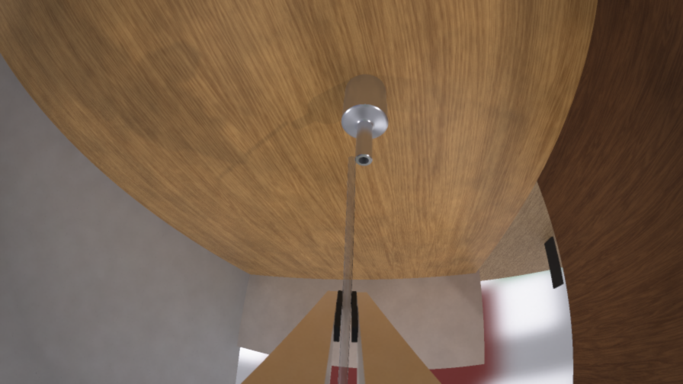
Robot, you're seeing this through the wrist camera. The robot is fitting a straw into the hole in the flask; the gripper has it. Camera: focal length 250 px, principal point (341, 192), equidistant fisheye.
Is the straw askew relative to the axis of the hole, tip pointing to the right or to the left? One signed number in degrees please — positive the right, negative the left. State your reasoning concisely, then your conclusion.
Tip at (352, 158)
50 mm back along its center line: (349, 241)
If it were straight, that would be at (345, 237)
The difference has a component of 3.4 px to the right
At about 2.04 px/mm, that's 3.4 / 2.04 = 1.7 mm
Its back end leans asin(1.7 / 50) = 2° that way, so its tip points to the left
Answer: -2

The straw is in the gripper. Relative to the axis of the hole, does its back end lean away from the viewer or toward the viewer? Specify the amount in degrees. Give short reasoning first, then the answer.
If it were straight, the straw would be seen about 48° from end-on
It's seen about 56° from end-on
Its back end leans 56 - 48 = 8° away from the viewer, so its tip points toward the viewer
Answer: 8° away

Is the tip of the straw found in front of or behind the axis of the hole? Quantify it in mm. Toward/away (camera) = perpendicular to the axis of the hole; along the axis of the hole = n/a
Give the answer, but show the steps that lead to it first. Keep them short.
Tip at (352, 158), hole at (363, 160)
Gap along the axis ≈ 2.3 mm
Pushed straight in, it lands at (352, 155)
Its miss has a component of 4.4 px toward the viewer
Scale that way ≈ 1.1 px/mm
Offset = 4.4 / 1.1 = 4.0 mm
Answer: 4.0 mm in front

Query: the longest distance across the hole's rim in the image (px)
11

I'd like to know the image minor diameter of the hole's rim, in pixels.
7

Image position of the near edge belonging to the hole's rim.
(363, 157)

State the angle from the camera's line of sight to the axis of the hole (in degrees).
49
